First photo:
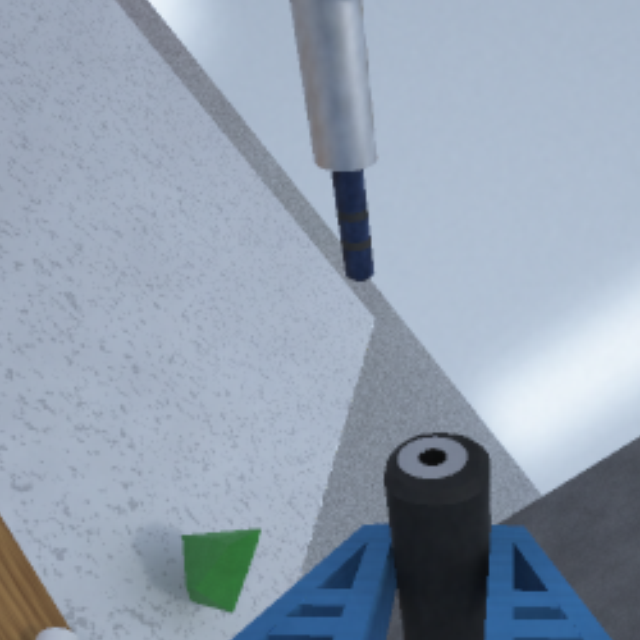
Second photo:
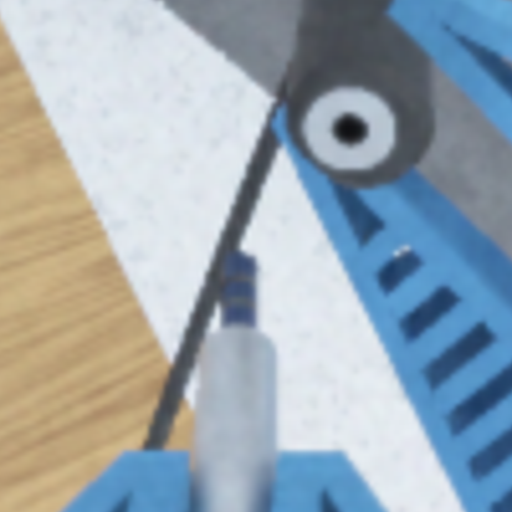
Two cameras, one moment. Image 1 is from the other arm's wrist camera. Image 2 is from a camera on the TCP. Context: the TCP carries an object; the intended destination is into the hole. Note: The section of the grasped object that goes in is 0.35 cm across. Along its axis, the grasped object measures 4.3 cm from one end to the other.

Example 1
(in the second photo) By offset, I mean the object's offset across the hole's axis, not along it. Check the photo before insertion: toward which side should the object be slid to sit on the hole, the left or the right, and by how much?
The right, 9 mm

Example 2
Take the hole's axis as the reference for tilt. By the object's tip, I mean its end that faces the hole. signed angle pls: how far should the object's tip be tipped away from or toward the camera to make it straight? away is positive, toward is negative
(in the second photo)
+2.1°

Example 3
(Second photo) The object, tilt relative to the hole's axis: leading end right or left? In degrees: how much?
left, 4.5°

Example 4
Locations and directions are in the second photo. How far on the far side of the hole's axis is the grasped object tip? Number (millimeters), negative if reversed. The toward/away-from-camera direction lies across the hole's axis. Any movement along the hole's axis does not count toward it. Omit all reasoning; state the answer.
3

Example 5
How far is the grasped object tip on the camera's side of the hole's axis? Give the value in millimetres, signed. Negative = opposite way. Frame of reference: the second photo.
-3
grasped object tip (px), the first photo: (360,276)
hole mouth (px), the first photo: (432,457)
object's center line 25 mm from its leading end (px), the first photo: (331,46)
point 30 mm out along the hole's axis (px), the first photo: (417,240)
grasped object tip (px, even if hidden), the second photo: (240,263)
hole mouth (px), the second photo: (350,130)
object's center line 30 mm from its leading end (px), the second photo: (234,486)
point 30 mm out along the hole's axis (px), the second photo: (339,285)
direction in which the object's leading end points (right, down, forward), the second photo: [-0.05, -0.59, 0.81]
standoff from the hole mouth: 23 mm
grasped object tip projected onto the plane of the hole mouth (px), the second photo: (261,146)
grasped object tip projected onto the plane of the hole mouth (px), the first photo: (379,433)
